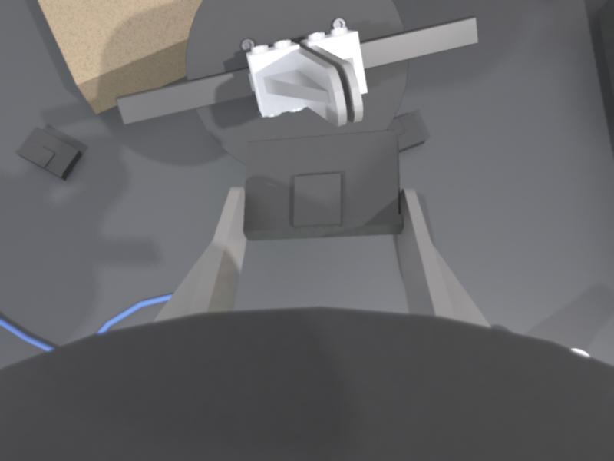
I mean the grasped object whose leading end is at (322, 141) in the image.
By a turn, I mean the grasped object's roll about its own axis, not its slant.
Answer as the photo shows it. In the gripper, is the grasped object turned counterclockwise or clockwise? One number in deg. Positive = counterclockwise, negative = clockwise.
12
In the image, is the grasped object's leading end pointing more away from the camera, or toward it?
Away
